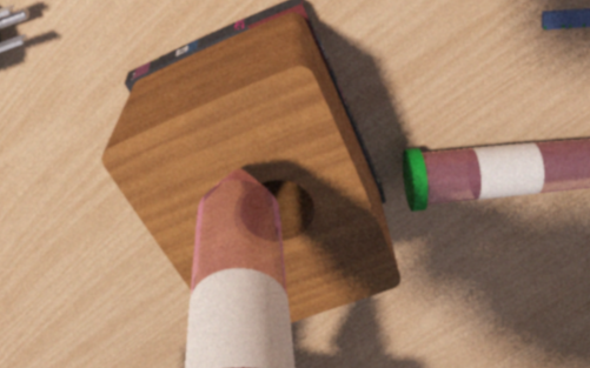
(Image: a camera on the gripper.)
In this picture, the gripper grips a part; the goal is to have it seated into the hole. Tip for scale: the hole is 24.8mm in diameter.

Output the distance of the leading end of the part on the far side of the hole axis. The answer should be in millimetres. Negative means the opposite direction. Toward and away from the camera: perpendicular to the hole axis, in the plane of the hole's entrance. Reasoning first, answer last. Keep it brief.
Tip at (238, 177), hole at (277, 215)
Gap along the axis ≈ 5.9 mm
Pushed straight in, it lands at (239, 167)
Its miss has a component of 47.3 px toward the camera
Scale that way ≈ 2.62 px/mm
Offset = 47.3 / 2.62 = 18.1 mm
=> -18.1

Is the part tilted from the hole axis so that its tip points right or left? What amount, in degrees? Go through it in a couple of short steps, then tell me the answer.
Tip at (238, 177)
50 mm back along its center line: (238, 284)
If it were straight, that would be at (231, 285)
The difference has a component of 7.4 px right
At about 4.13 px/mm, that's 7.4 / 4.13 = 1.8 mm
Its rear end leans asin(1.8 / 50) = 2° that way, so its tip points left
=> 2 degrees left

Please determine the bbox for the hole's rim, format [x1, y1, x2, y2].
[239, 183, 315, 244]

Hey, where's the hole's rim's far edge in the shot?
(276, 244)

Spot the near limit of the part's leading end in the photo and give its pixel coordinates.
(238, 168)

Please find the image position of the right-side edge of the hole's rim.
(315, 215)
